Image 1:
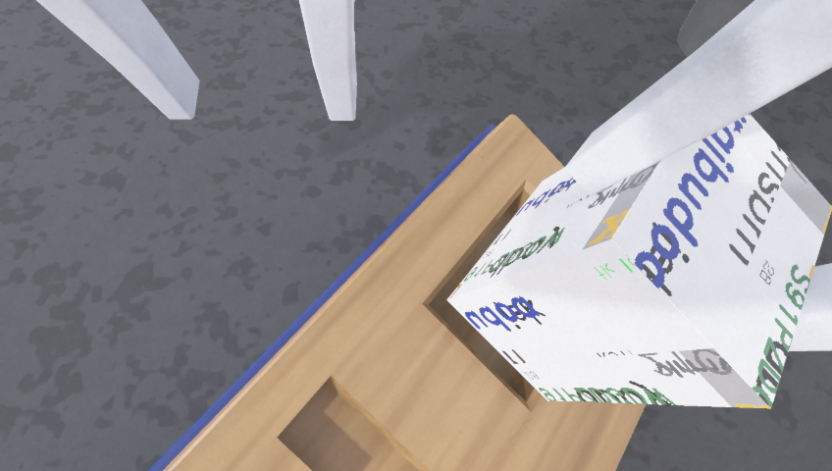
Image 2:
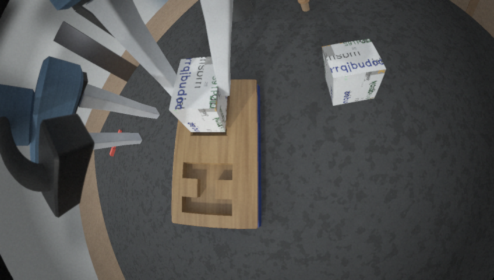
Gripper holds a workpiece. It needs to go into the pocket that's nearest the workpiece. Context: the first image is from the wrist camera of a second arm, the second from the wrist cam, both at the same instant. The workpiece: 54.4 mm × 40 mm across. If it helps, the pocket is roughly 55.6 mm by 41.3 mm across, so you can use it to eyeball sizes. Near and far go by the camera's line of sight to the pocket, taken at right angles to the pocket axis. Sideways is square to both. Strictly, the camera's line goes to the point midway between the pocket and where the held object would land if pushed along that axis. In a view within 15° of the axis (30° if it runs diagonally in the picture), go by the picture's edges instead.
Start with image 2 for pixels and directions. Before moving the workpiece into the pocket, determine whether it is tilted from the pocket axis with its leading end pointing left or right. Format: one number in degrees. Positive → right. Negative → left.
0
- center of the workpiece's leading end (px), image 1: (544, 282)
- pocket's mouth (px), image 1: (528, 286)
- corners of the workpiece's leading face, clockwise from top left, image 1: (542, 181), (624, 267), (547, 400), (446, 300)
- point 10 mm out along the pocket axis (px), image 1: (548, 279)
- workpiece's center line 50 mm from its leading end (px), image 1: (692, 235)
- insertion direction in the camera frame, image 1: [-0.38, 0.28, 0.88]
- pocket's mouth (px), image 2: (210, 112)
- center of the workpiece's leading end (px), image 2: (209, 109)
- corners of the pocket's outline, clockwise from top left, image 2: (197, 92), (228, 92), (226, 134), (192, 134)
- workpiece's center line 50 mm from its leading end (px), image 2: (198, 86)
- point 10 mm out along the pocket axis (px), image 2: (208, 108)
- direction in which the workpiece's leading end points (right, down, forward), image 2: [-0.02, 0.28, 0.96]
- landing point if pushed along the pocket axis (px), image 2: (210, 112)
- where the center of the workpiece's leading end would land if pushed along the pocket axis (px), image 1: (529, 287)
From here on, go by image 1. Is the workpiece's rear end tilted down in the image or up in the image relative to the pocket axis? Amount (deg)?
0°
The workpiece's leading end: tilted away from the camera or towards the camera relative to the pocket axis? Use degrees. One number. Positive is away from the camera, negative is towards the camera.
0
